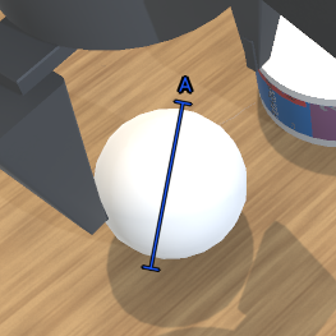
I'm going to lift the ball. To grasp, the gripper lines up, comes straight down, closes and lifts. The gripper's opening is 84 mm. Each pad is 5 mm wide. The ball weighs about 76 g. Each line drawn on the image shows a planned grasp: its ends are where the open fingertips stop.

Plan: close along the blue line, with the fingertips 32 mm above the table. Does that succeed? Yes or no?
Yes
